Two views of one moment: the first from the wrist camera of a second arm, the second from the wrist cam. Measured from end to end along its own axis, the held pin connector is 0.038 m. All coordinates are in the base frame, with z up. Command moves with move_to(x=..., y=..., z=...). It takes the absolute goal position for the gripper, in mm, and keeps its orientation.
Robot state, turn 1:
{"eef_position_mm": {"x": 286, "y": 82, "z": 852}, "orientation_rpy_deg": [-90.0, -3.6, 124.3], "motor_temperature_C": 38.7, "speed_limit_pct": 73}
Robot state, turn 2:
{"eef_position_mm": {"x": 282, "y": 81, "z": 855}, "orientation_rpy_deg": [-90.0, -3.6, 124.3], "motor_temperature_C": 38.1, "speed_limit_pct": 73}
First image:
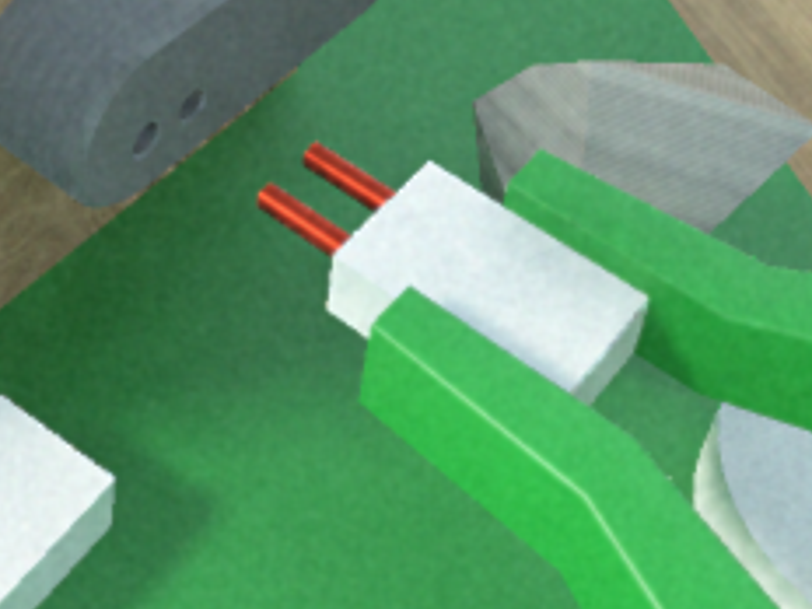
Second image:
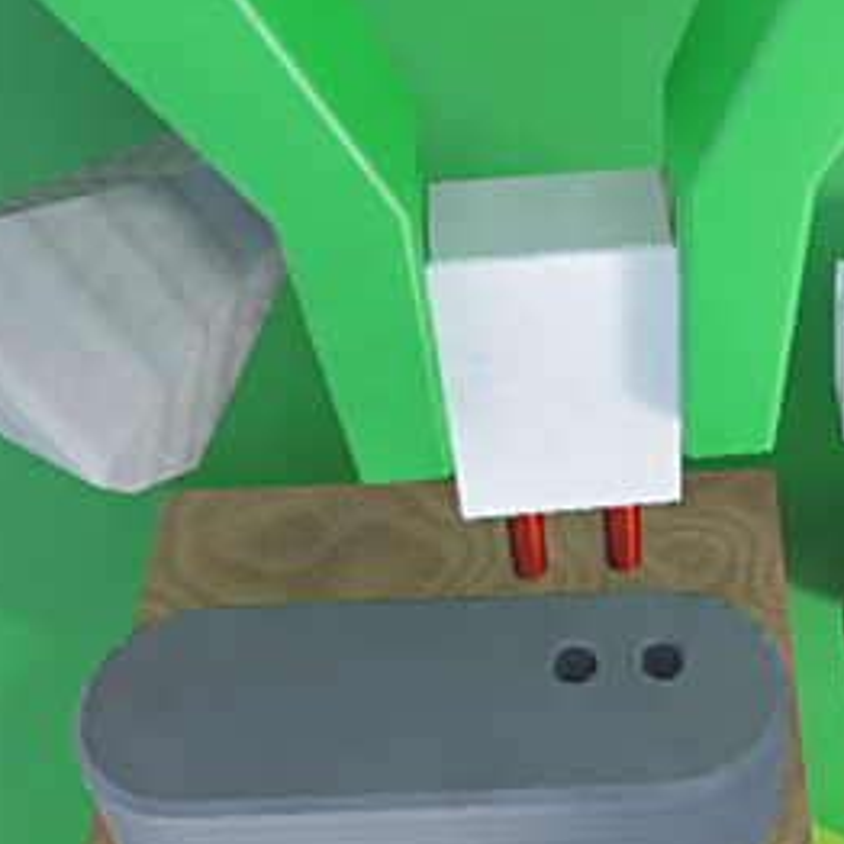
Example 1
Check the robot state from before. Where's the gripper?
{"x": 282, "y": 81, "z": 855}
